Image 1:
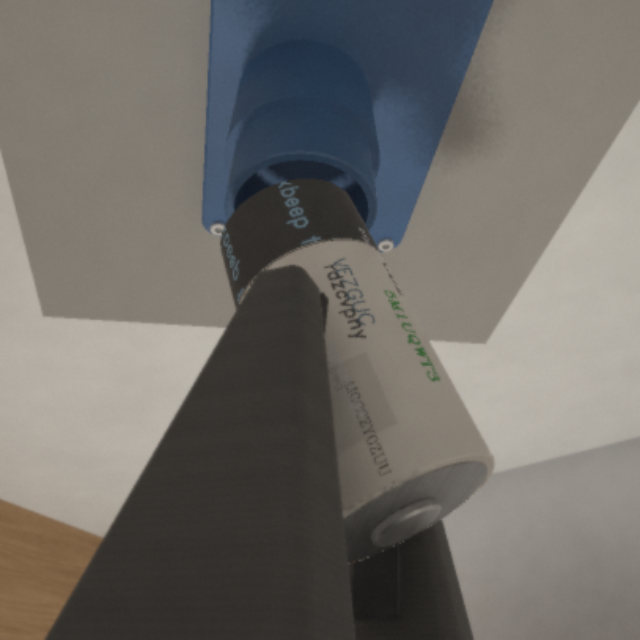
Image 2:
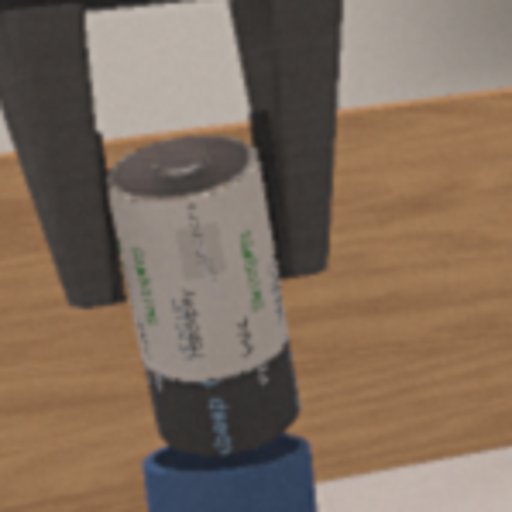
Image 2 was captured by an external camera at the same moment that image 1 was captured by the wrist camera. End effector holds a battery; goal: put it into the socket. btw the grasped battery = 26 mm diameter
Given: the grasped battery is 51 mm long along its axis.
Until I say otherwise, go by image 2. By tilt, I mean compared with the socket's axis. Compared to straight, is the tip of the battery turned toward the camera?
No
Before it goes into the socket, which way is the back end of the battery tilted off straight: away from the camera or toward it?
The back end is tilted 18° toward the camera.
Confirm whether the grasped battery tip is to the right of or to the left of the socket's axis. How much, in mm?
1 mm right
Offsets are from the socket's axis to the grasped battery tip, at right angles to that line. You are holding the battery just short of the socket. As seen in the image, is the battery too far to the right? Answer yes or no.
Yes
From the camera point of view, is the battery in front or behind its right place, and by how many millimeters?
Behind, 2 mm
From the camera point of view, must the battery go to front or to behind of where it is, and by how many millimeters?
To front, 2 mm
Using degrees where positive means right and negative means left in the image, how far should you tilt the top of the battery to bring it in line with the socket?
4°
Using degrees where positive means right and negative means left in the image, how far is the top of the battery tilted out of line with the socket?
-4°
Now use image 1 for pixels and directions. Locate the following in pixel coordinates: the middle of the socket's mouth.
(302, 212)
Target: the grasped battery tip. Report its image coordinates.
(290, 231)
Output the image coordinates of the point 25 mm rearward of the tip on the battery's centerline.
(334, 342)
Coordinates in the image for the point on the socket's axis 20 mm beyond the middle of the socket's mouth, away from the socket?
(300, 295)
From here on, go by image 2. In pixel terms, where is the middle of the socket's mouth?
(226, 451)
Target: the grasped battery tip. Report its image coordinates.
(229, 418)
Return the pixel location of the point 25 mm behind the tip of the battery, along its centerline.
(205, 295)
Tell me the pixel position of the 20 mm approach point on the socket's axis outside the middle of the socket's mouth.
(214, 342)
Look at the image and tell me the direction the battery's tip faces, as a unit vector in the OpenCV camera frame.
[0.12, 0.86, 0.50]
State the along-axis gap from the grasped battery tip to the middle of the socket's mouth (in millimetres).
6
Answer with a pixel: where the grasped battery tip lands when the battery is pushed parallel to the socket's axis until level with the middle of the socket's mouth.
(232, 448)
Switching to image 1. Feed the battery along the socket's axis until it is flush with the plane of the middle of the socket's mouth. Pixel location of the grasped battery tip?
(291, 210)
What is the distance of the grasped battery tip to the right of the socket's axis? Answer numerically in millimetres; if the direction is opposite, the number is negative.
-2
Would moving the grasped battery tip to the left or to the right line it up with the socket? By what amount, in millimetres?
2 mm right
